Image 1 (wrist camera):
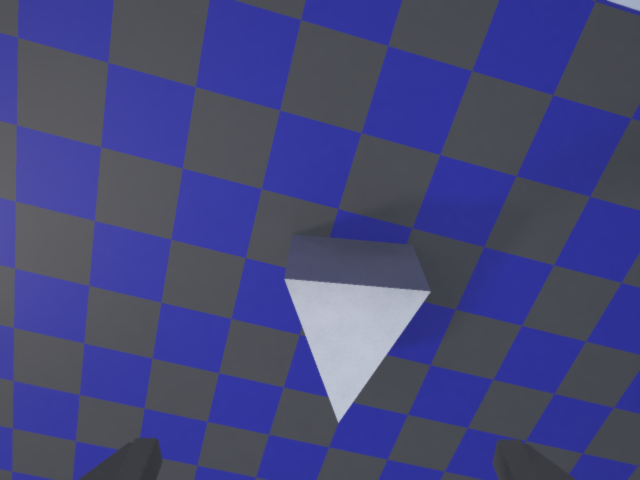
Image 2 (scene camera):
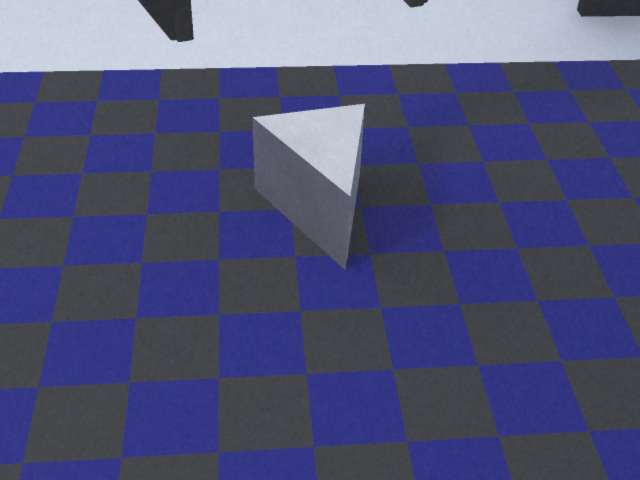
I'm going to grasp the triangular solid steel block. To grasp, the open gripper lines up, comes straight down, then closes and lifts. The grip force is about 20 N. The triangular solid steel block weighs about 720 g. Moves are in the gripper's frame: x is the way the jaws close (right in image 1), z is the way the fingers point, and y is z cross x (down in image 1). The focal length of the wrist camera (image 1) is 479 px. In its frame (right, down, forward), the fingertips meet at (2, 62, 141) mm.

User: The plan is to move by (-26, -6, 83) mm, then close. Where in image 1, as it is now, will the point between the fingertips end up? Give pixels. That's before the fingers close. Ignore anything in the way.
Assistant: (267, 289)

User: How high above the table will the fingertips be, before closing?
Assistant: 23 mm

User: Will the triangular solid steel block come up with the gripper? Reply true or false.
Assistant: false
